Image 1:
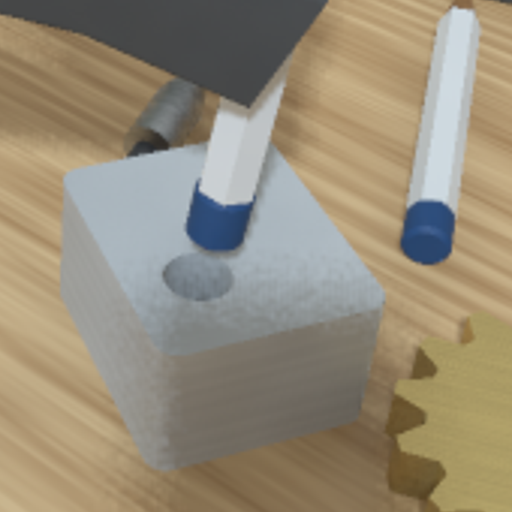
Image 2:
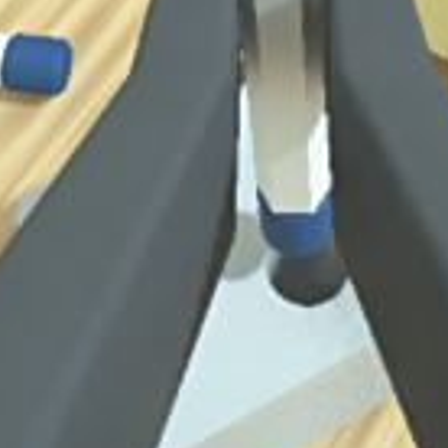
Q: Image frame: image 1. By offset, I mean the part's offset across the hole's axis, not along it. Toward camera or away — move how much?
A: 1 mm toward the camera.

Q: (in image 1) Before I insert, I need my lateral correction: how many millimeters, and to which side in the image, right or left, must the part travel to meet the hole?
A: 2 mm, left

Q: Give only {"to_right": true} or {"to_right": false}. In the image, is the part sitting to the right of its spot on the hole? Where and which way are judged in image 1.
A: {"to_right": true}

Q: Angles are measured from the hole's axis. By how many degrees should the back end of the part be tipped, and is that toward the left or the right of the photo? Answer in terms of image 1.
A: 6°, toward the left.
